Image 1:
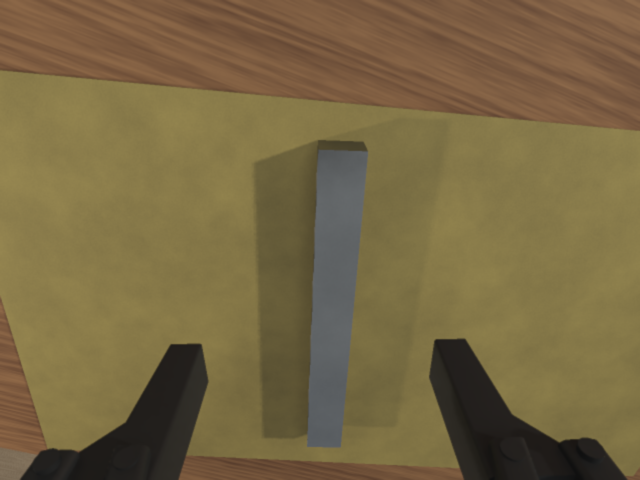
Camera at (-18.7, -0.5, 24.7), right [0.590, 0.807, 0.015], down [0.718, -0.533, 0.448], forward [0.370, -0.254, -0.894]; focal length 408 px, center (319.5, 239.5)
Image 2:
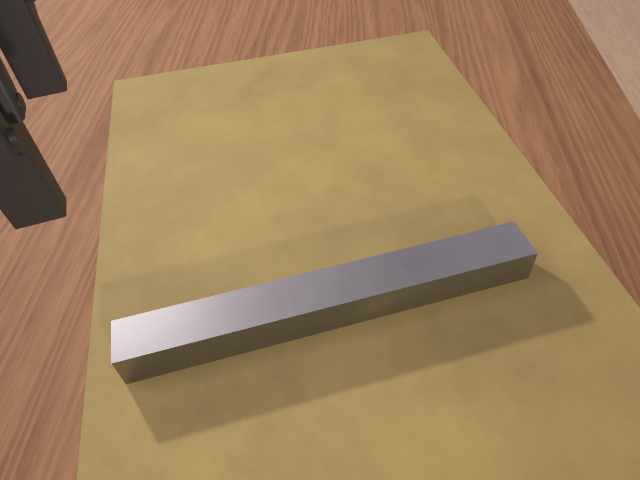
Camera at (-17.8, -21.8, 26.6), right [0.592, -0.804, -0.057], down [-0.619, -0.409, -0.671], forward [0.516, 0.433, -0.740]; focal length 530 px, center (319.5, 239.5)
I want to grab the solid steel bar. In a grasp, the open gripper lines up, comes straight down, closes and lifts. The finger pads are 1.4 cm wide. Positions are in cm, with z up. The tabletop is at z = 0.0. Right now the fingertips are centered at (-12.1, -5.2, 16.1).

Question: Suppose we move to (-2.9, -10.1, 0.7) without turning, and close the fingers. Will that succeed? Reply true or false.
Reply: true
